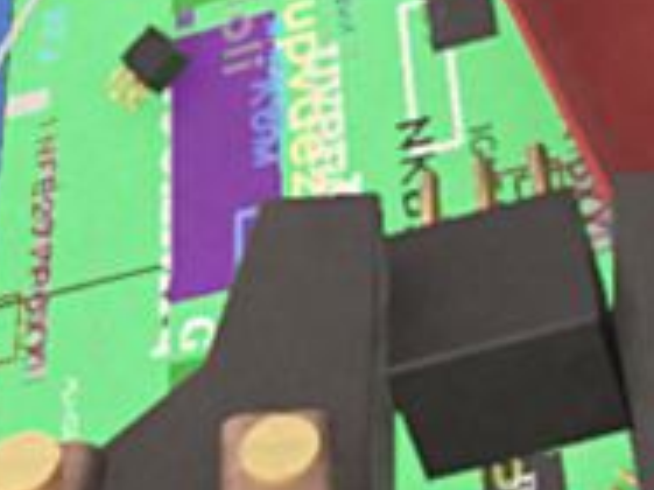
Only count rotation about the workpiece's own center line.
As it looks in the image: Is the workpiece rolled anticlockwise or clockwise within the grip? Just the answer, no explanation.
Anticlockwise
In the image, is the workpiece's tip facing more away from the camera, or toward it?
Away
